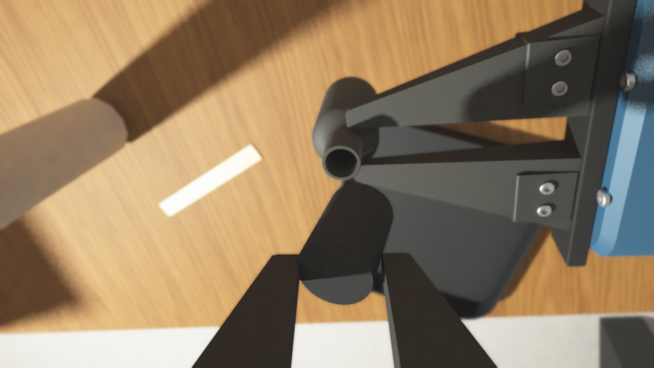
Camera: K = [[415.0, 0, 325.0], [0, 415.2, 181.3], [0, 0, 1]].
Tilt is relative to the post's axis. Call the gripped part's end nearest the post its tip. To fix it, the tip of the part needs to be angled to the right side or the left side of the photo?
It needs to be angled to the left side.
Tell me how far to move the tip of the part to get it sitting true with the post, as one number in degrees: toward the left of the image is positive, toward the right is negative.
11.5°
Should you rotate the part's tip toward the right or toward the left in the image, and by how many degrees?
Toward the left, 11.5°
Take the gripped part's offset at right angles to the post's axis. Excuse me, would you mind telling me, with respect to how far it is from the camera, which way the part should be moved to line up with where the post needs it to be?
Nearer the camera
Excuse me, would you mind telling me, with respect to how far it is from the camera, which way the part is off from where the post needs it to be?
Too far from the camera
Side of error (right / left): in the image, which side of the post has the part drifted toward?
Right
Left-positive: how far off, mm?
-7 mm
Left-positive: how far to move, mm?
7 mm
